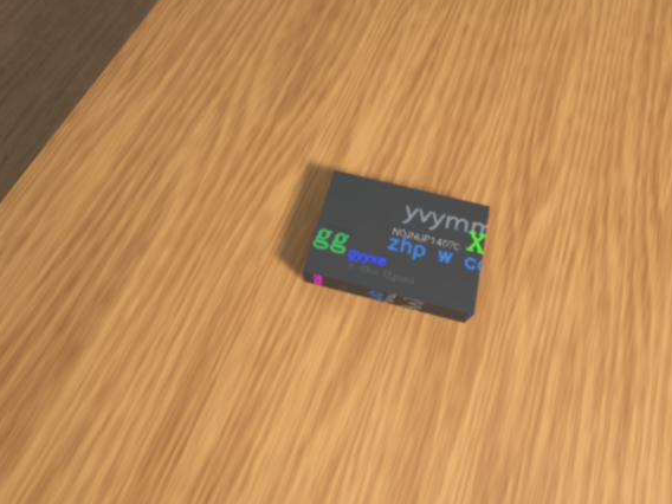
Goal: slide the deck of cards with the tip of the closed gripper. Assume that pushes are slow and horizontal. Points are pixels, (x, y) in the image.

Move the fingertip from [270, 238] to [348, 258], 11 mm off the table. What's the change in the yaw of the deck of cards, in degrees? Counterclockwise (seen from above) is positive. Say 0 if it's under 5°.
8
